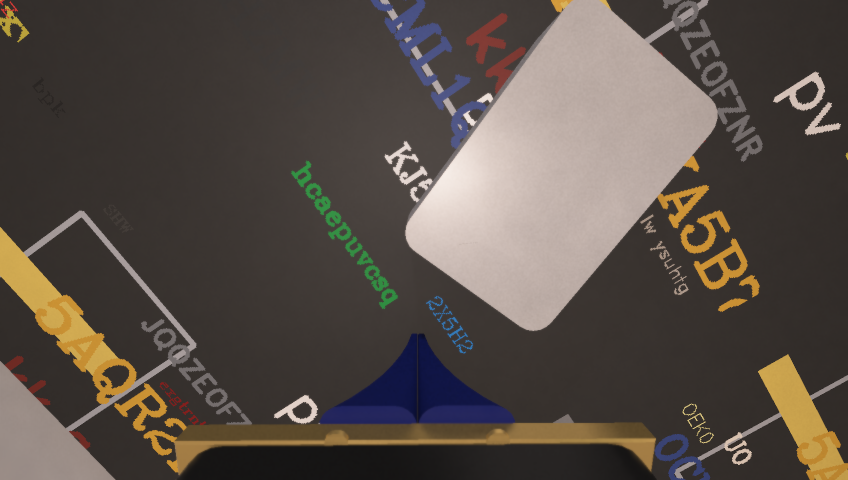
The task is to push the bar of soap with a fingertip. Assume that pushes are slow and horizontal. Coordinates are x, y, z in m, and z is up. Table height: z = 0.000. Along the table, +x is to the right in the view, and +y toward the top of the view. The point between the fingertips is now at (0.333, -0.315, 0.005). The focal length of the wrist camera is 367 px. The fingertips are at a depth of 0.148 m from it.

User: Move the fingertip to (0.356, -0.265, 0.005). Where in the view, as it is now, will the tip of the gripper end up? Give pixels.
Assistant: (477, 218)

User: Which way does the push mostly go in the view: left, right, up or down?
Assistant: up

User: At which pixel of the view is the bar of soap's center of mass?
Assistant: (543, 176)

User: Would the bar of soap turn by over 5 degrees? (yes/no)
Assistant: yes
